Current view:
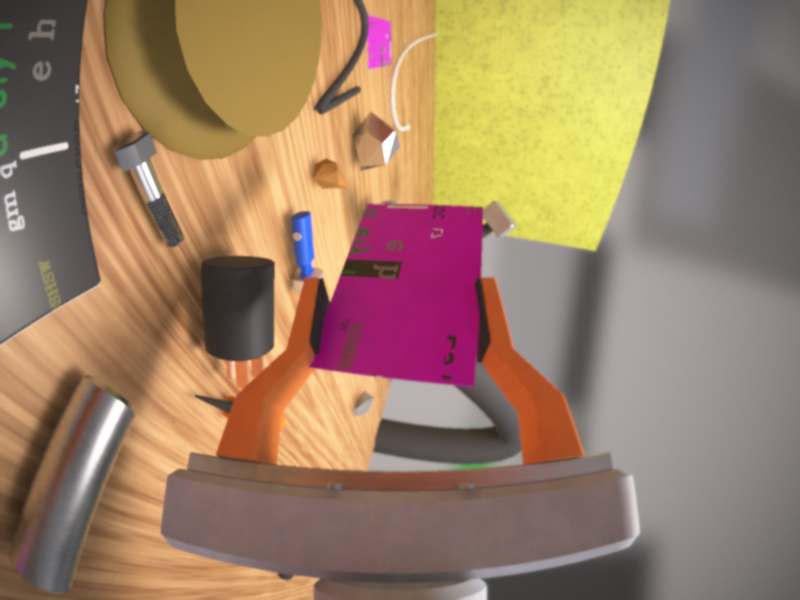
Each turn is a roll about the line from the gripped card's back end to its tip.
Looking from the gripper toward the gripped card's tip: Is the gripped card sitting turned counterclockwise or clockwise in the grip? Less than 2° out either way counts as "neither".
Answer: counterclockwise
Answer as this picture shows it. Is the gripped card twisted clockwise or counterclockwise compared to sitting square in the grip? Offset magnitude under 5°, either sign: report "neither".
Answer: counterclockwise
